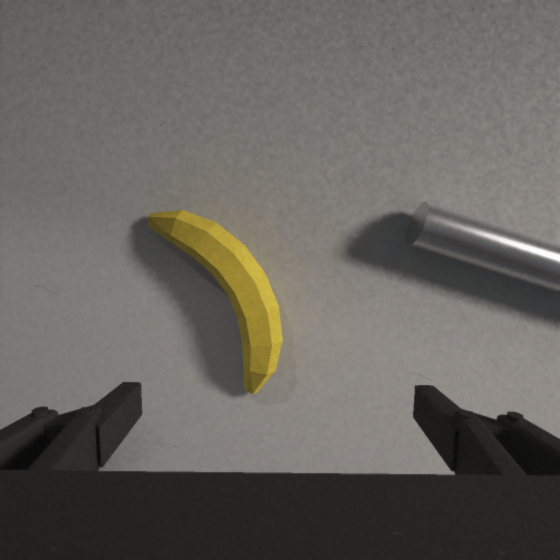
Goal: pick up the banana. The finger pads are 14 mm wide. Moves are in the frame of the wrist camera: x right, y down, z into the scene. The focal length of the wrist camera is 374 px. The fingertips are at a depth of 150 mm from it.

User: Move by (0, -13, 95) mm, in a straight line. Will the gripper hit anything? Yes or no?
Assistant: Yes

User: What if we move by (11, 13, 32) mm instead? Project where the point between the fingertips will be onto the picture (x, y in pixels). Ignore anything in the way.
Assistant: (300, 406)

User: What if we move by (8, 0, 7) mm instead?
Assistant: (295, 394)
